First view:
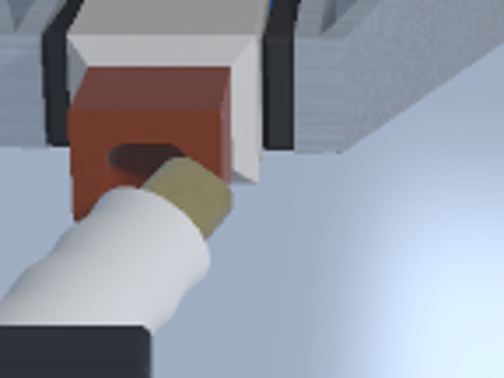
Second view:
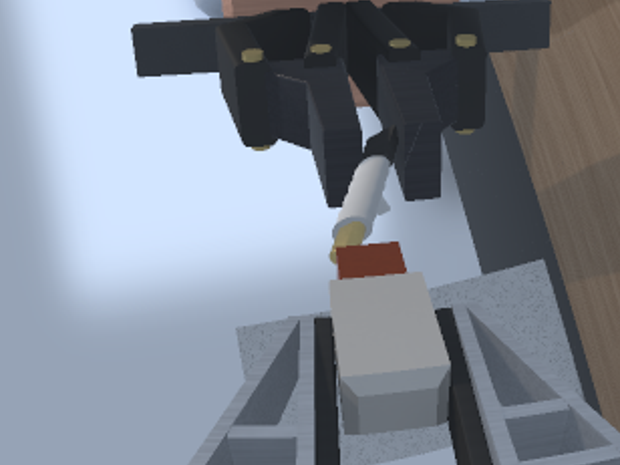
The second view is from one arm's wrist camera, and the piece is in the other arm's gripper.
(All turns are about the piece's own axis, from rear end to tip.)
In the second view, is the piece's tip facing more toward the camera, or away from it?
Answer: toward
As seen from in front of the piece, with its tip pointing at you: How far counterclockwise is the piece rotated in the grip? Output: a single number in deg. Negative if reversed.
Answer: 31
